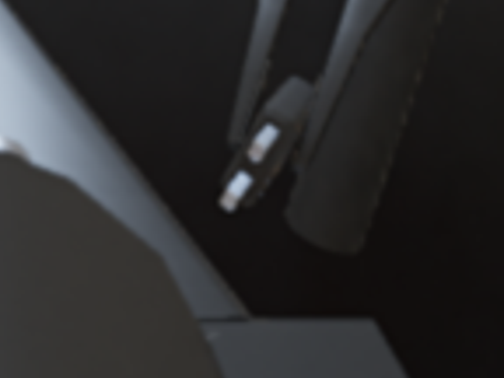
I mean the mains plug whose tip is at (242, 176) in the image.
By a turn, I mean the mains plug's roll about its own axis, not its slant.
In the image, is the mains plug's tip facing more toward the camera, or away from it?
Toward
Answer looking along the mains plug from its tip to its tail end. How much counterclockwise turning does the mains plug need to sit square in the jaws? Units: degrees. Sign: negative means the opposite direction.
17.6
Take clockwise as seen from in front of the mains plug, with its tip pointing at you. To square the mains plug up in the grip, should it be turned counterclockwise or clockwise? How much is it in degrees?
Counterclockwise, 17.6 deg
